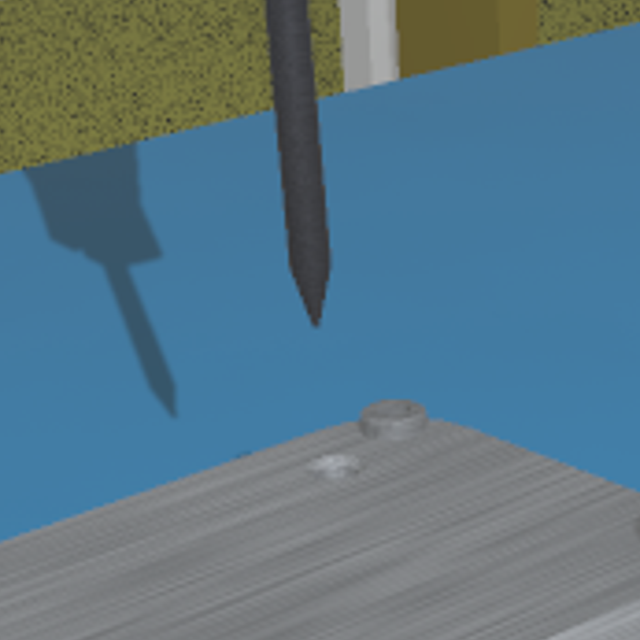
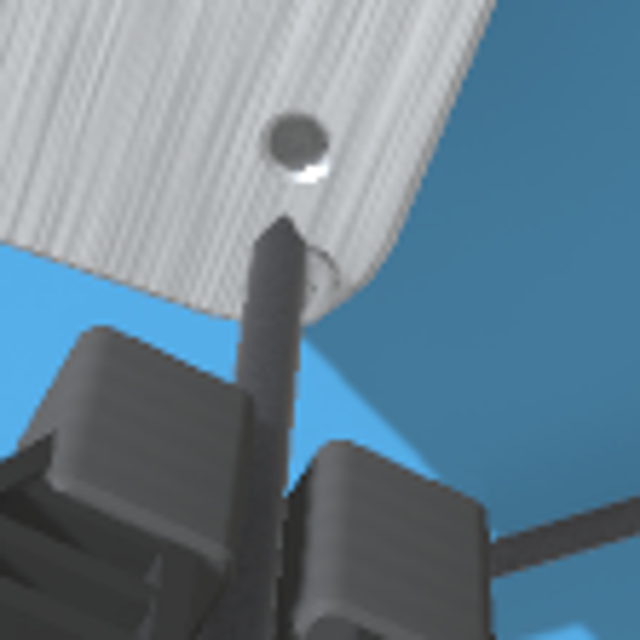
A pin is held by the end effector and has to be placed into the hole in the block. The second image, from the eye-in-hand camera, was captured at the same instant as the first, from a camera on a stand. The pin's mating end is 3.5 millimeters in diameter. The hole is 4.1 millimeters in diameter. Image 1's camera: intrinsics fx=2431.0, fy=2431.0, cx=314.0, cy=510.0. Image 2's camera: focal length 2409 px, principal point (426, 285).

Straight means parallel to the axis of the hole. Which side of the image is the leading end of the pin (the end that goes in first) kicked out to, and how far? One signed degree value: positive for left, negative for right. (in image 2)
2°
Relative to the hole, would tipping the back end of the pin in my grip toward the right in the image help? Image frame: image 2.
No
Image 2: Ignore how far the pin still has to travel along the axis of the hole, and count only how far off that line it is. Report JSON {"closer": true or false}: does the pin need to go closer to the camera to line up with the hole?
{"closer": false}
